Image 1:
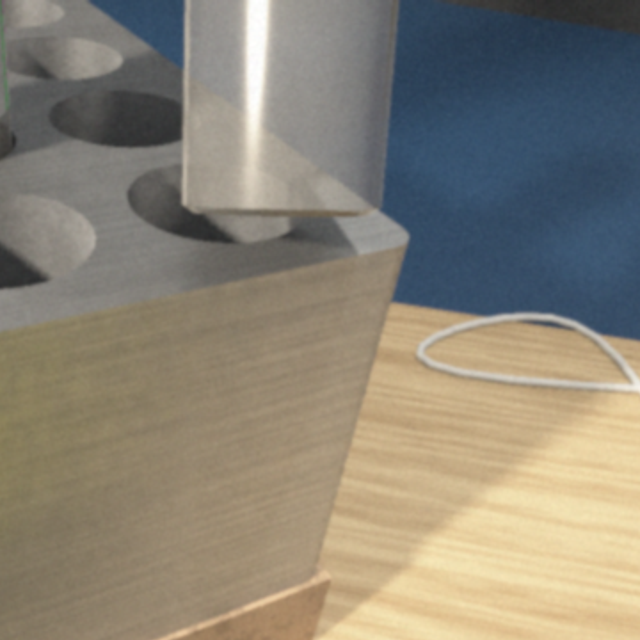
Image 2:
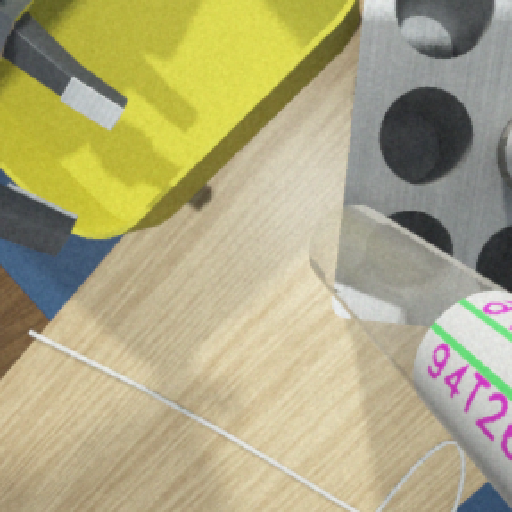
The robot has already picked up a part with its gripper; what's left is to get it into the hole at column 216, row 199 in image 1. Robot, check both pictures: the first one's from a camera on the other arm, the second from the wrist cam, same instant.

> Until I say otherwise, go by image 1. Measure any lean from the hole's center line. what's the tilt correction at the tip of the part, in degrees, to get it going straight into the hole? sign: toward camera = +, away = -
-23.6°
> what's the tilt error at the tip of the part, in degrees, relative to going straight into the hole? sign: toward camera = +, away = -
+23.6°
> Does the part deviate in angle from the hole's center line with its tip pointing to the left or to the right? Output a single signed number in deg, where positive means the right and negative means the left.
5.5
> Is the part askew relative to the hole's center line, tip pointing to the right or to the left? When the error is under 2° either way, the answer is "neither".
right
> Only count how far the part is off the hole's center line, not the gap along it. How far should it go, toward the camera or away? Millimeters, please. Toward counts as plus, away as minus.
-17.6 mm
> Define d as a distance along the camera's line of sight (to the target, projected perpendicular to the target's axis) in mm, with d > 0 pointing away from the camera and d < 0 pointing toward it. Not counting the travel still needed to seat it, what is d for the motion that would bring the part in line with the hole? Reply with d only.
17.6
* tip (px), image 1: (279, 212)
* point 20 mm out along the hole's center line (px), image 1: (229, 77)
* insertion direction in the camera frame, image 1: [-0.06, 0.75, 0.66]
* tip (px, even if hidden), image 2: (350, 247)
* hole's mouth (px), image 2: (409, 255)
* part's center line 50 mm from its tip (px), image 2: (427, 314)
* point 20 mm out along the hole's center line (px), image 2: (416, 265)
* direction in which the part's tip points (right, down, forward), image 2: [-0.37, -0.40, 0.84]
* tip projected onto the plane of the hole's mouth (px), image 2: (350, 244)
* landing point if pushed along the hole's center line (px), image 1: (272, 257)
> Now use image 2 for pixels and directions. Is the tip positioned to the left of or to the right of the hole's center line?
left
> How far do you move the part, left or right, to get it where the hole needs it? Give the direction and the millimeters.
20.0 mm right
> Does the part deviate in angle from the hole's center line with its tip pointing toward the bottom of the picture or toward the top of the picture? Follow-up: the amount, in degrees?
up, 10.6°
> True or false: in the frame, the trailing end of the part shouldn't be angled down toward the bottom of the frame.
True
